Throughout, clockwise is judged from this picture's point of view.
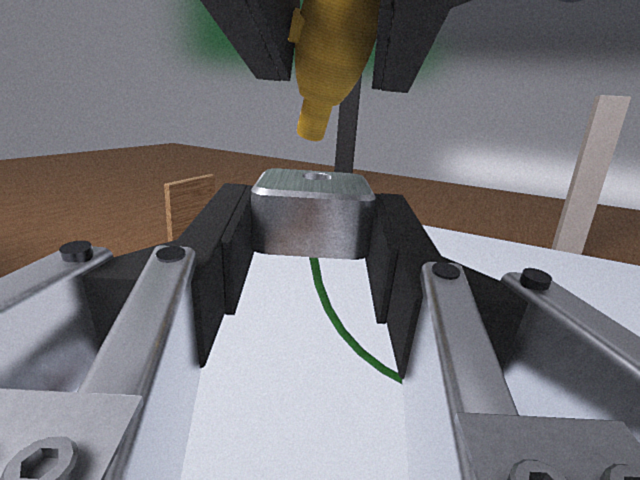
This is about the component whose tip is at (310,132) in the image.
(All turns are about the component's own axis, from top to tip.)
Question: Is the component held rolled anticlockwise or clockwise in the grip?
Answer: Anticlockwise
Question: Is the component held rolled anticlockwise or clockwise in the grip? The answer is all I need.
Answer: Anticlockwise
